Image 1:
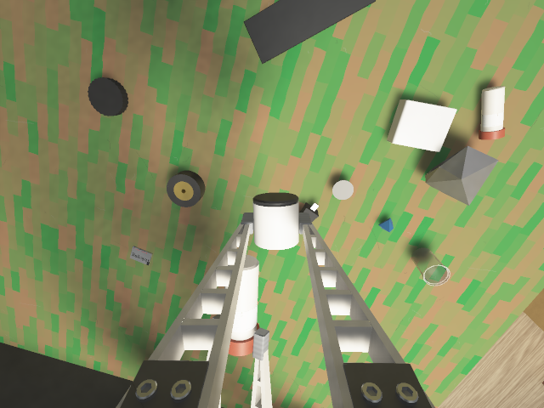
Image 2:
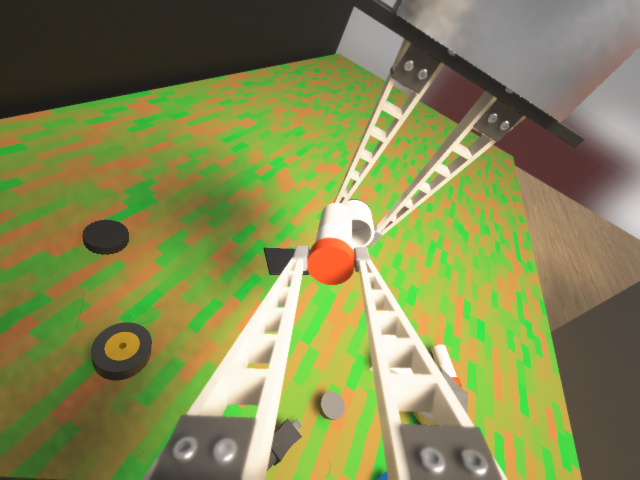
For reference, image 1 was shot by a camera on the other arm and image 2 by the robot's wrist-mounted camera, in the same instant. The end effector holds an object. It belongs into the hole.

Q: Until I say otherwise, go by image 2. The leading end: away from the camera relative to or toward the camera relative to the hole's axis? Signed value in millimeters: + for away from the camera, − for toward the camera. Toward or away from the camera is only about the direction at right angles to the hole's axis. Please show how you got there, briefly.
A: Image 2: leading end at (336, 216), hole at (354, 233)
Image 1: leading end at (242, 260), hole at (276, 241)
Let g be the gap along the axis, d the offset away from image 2's camera, and s the offset to the right in image 2
s ≈ -11.6 mm
In image 2 it looks -12.3 mm out along the axis: 0.54 g + 0.84 d + 0.04 s = -12.3
In image 1 it looks 10.8 mm out along the axis: 0.93 g - 0.31 d + 0.2 s = 10.8
Solving: g = 7.7 mm, d = -19.1 mm
=> -19.1

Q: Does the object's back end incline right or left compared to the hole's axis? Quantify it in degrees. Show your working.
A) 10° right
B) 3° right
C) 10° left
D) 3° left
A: Leading end at (336, 216)
50 mm back along its center line: (331, 262)
If it were straight, that would be at (336, 264)
The difference has a component of 5.3 px left
At about 1.97 px/mm, that's 5.3 / 1.97 = 2.7 mm
Its back end leans asin(2.7 / 50) = 3° that way, so its leading end points right
=> D
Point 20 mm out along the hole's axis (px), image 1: (277, 271)
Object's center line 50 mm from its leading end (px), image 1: (240, 335)
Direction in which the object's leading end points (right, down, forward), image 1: [0.04, -0.97, -0.22]
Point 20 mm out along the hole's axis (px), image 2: (356, 250)
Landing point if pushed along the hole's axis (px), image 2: (336, 210)
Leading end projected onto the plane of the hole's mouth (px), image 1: (241, 248)

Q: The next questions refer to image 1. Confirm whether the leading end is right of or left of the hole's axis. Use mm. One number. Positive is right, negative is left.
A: -20.6

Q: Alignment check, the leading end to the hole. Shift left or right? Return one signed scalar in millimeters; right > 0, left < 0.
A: 20.6
